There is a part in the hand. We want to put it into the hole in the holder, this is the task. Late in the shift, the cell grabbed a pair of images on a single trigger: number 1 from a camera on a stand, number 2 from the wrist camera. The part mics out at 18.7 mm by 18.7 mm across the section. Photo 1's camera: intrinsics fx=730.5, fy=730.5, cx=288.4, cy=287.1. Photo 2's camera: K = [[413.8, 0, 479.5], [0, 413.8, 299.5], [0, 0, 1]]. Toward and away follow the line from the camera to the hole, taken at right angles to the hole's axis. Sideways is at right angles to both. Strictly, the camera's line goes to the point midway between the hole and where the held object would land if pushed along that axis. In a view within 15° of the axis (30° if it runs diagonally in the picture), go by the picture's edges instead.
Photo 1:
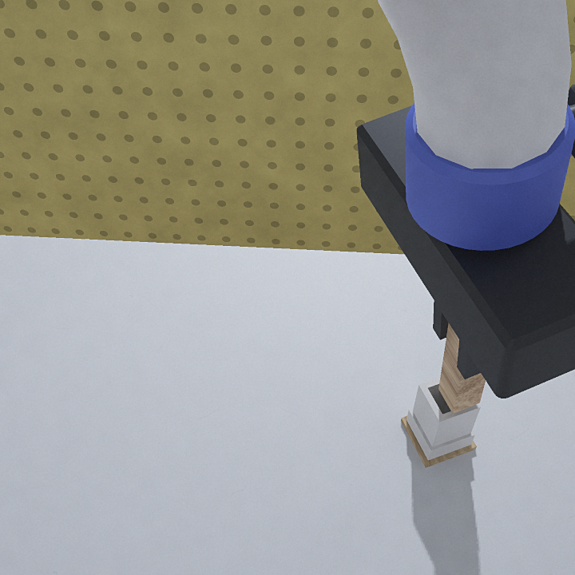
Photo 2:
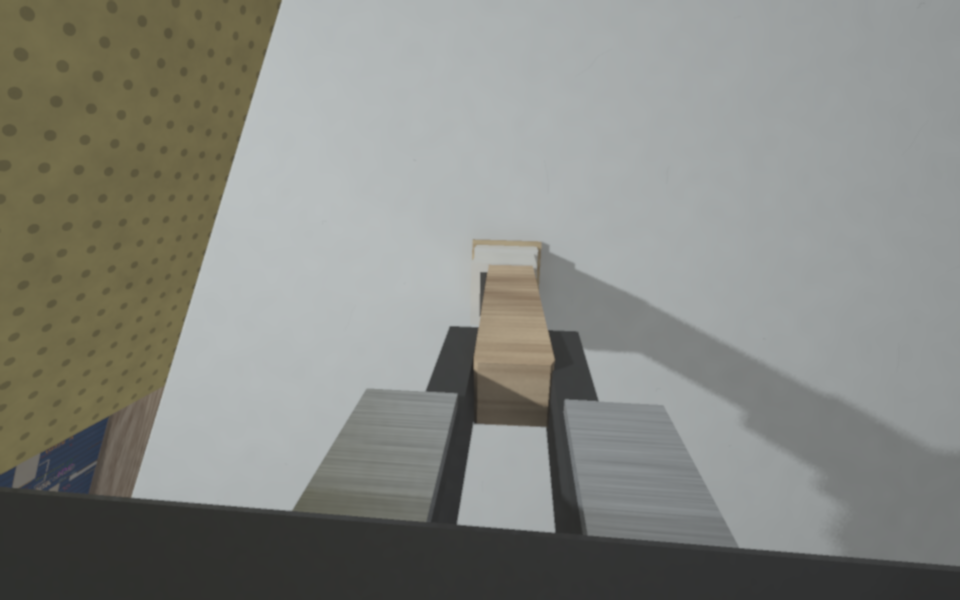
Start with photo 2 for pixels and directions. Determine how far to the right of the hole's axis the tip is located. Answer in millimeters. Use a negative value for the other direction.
3

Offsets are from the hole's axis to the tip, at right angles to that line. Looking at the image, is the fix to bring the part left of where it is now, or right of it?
The fix is to bring it left.

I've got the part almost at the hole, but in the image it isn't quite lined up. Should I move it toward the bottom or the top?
bottom

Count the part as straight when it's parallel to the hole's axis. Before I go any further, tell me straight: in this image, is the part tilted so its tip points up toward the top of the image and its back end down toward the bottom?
Yes

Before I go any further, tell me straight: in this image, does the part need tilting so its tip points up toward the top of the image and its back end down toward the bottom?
No

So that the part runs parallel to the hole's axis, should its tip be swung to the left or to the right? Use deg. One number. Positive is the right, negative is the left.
2

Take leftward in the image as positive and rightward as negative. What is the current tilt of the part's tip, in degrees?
2°
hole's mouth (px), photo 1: [449, 395]
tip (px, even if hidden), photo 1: [458, 396]
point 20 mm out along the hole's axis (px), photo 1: [454, 378]
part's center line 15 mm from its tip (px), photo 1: [461, 385]
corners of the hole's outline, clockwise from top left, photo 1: [427, 387], [455, 378], [471, 403], [442, 414]
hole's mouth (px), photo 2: [502, 295]
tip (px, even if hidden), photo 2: [509, 285]
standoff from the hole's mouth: 1 mm
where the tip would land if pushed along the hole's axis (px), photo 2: [509, 284]
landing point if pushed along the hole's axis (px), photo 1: [458, 397]
